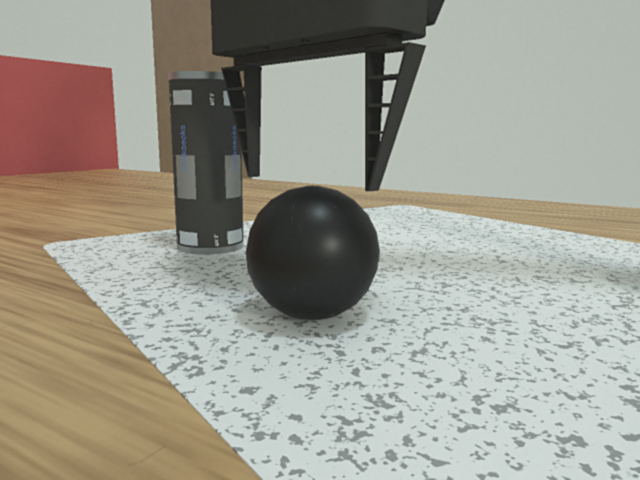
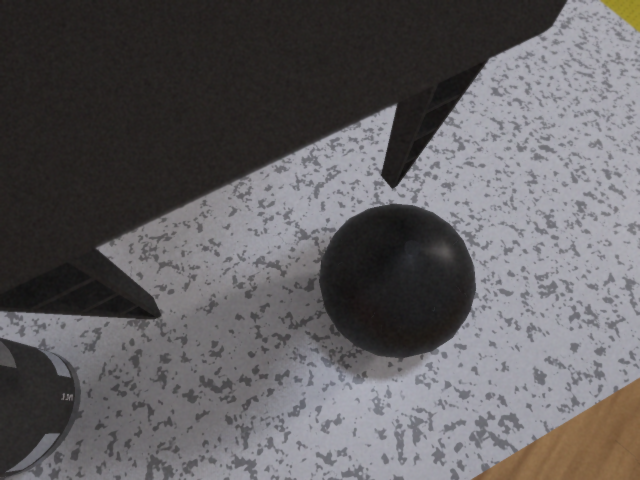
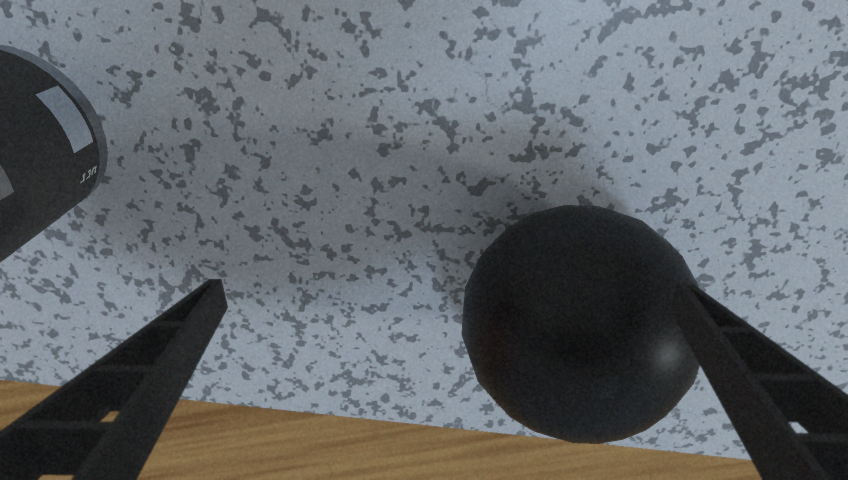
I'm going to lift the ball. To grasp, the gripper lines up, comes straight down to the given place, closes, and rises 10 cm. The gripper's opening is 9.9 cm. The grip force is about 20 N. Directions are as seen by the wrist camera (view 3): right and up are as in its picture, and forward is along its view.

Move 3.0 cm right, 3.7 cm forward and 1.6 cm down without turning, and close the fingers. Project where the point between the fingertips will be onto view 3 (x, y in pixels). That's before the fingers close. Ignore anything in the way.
(546, 338)

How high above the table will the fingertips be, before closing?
3.8 cm

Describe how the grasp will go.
It's held firmly, and lifts cleanly.

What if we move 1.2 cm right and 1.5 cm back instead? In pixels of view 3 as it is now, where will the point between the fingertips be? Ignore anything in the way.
(511, 303)

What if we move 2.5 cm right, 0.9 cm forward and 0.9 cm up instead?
(551, 254)

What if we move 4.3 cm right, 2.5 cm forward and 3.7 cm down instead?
(604, 424)

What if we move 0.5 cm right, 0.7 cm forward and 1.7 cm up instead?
(466, 220)
